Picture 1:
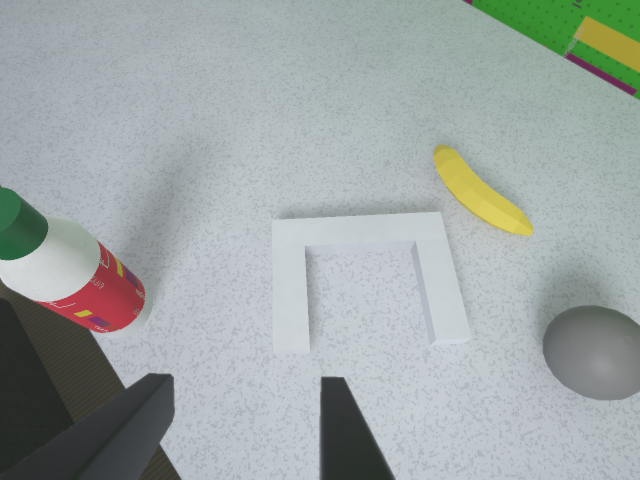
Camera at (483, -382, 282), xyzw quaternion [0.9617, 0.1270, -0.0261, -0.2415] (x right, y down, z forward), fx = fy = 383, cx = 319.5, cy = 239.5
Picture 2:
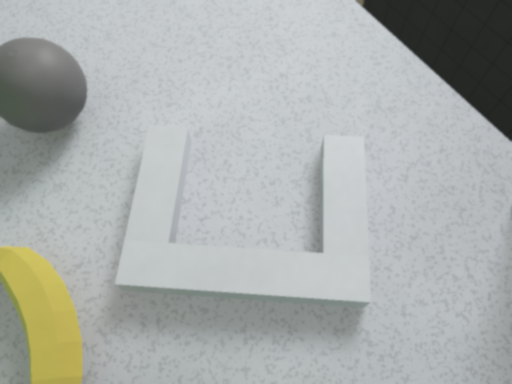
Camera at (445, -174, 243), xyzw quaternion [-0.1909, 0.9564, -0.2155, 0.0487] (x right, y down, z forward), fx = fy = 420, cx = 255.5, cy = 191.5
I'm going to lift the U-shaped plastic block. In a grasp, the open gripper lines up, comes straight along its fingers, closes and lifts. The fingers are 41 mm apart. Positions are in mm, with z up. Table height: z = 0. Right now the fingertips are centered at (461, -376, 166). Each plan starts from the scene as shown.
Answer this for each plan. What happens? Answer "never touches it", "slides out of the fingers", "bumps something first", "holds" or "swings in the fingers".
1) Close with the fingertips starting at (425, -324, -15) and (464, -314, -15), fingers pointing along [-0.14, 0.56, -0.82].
bumps something first
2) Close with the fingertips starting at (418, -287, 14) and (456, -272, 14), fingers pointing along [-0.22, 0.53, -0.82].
holds
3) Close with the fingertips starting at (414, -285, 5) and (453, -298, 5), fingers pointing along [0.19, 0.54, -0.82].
bumps something first
